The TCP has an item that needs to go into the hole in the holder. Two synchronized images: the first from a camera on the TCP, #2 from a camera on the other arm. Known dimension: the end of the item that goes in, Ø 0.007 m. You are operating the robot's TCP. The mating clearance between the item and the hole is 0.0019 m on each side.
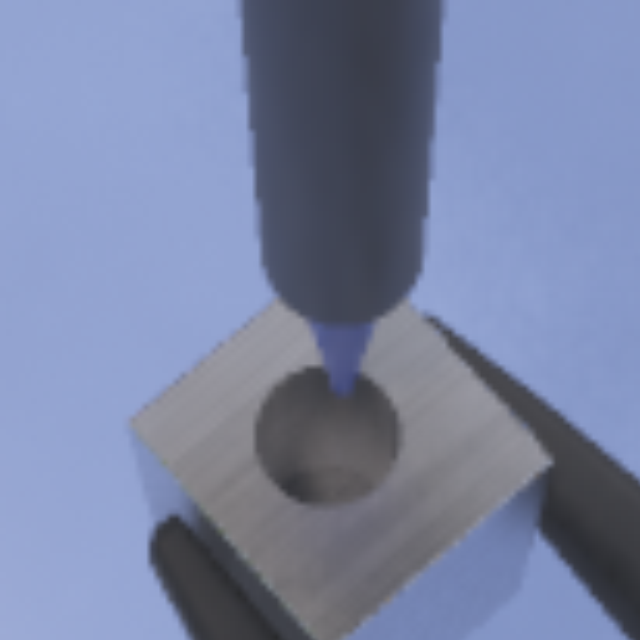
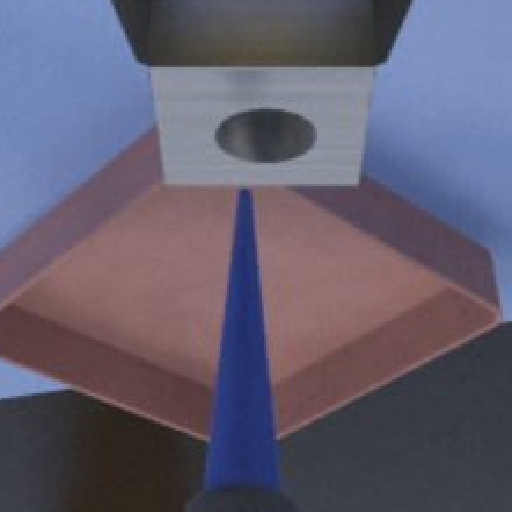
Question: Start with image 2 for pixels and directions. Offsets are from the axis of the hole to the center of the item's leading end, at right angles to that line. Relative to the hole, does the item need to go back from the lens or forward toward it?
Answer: Forward toward the lens, 1 mm.
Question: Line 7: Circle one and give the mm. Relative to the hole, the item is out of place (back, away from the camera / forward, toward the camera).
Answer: Back, away from the camera, 1 mm
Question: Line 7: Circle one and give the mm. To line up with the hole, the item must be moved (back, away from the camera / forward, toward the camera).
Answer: Forward, toward the camera, 1 mm
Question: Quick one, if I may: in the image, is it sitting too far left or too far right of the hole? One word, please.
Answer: left
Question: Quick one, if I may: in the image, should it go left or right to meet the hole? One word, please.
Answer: right
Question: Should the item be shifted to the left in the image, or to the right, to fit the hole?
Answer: It should be shifted to the right.
